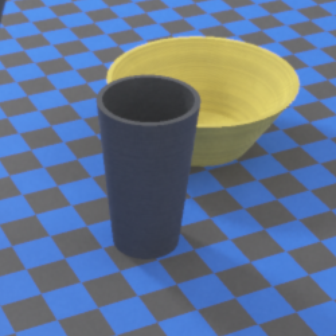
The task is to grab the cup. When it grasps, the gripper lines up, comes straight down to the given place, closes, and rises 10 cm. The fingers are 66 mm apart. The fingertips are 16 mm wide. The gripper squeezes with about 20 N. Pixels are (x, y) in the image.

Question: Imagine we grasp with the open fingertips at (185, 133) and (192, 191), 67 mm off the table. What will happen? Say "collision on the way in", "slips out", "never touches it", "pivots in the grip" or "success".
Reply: collision on the way in
